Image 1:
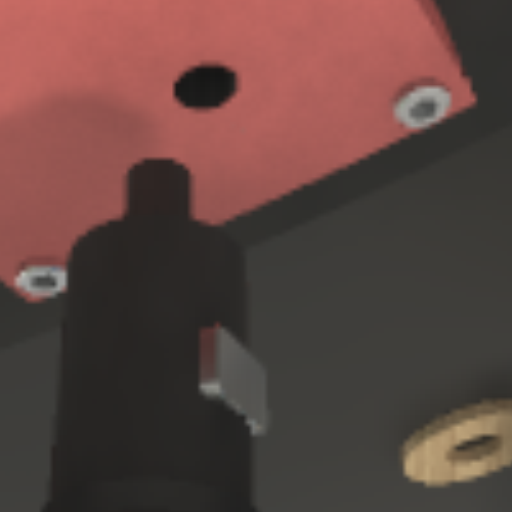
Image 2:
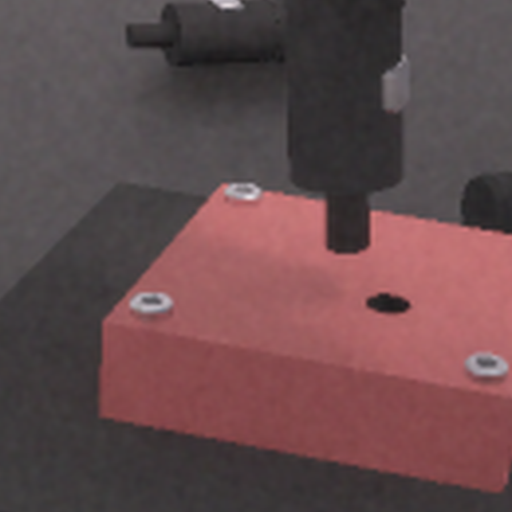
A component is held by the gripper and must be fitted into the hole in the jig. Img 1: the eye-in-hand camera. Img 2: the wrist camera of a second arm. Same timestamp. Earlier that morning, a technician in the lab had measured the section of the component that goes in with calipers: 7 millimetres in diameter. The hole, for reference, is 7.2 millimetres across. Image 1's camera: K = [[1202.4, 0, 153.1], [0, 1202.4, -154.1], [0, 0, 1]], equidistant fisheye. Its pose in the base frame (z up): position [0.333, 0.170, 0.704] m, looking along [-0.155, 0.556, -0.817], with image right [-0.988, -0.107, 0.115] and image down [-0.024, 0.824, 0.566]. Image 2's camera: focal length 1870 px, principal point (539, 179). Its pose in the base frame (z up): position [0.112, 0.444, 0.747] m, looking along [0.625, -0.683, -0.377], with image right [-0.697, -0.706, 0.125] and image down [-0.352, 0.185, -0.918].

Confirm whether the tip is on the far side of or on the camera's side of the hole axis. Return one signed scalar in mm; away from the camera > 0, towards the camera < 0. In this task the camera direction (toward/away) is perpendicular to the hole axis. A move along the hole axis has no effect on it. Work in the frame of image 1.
3.1
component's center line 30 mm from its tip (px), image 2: (344, 62)
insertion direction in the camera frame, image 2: [-0.12, 0.92, 0.38]
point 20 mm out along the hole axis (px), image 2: (400, 189)
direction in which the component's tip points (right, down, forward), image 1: [0.02, -0.58, 0.82]
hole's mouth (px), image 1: (206, 87)
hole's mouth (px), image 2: (388, 303)
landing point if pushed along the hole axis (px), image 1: (149, 116)
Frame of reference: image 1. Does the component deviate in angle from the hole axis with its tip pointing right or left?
right
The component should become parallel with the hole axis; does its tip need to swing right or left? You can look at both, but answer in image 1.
left
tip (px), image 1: (158, 177)
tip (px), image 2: (347, 247)
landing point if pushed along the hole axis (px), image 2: (342, 296)
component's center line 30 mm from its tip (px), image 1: (153, 430)
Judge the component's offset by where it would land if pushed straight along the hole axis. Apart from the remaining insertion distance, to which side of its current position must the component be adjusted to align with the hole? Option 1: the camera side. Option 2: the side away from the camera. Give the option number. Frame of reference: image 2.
1
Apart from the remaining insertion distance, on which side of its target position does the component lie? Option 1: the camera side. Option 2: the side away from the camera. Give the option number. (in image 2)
2
